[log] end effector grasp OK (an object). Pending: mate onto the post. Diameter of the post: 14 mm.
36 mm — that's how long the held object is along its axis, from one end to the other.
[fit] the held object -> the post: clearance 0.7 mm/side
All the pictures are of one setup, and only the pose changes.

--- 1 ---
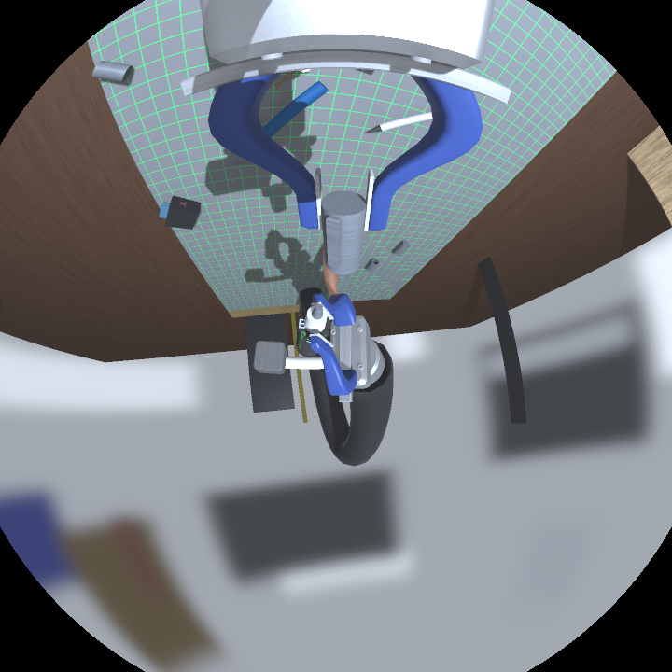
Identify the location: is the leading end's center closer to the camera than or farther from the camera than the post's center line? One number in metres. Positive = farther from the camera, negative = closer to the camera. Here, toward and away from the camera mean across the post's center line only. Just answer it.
0.0111

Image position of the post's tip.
(319, 307)

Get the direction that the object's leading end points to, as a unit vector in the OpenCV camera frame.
[0.01, 0.40, 0.92]

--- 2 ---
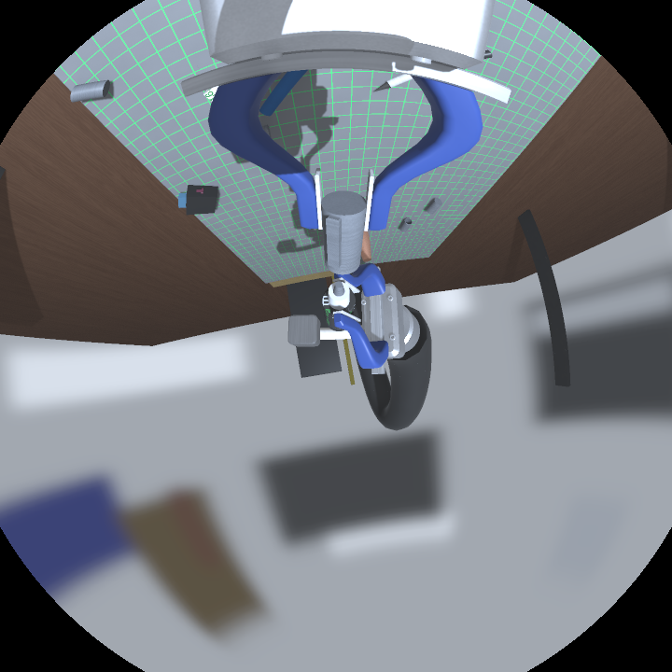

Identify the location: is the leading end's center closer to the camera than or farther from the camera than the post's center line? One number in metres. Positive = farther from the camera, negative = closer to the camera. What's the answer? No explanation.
0.0039

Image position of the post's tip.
(338, 284)

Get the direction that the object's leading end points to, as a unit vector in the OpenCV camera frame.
[0.01, 0.40, 0.92]

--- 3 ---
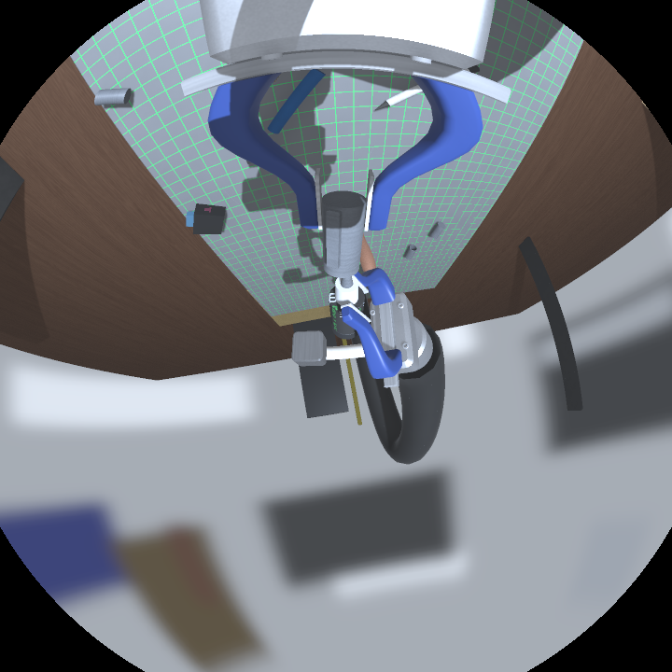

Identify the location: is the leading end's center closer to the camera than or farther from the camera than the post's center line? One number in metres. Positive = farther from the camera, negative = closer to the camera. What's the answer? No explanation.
-0.0022

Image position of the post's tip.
(346, 273)

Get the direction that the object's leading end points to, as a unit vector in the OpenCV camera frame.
[-0.02, 0.55, 0.83]

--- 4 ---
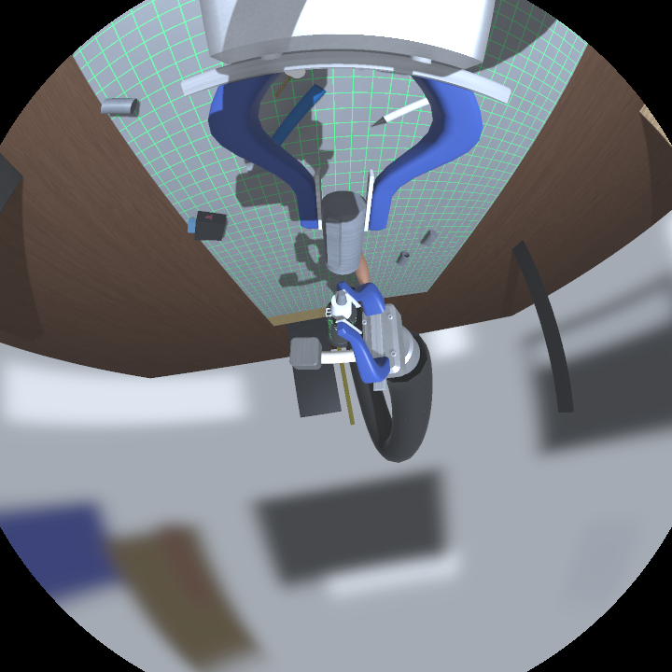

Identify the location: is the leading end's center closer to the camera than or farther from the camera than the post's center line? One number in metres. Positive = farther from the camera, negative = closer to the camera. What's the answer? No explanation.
0.0000

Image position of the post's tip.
(341, 293)

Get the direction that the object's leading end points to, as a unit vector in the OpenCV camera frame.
[0.01, 0.40, 0.92]

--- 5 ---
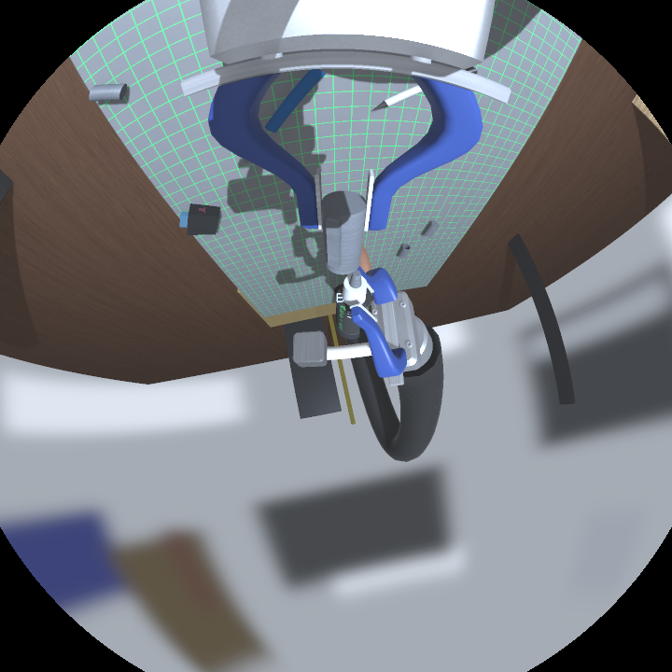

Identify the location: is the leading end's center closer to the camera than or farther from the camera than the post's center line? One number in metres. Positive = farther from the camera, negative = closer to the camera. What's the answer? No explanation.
0.0012

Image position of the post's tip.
(356, 273)

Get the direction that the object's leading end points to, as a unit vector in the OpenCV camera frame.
[0.01, 0.40, 0.92]

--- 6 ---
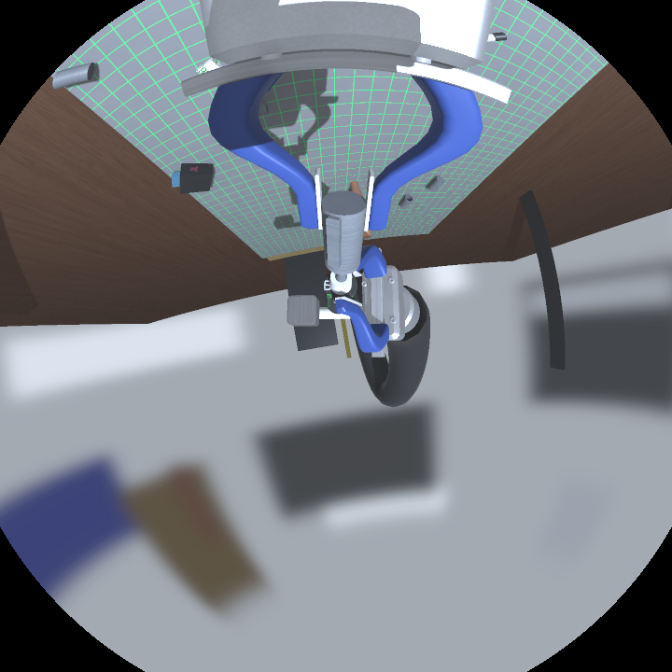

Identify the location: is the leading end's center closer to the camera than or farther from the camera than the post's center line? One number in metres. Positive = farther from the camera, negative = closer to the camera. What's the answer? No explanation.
0.0000

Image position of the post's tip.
(341, 270)

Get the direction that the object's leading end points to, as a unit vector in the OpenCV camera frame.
[0.01, 0.40, 0.92]
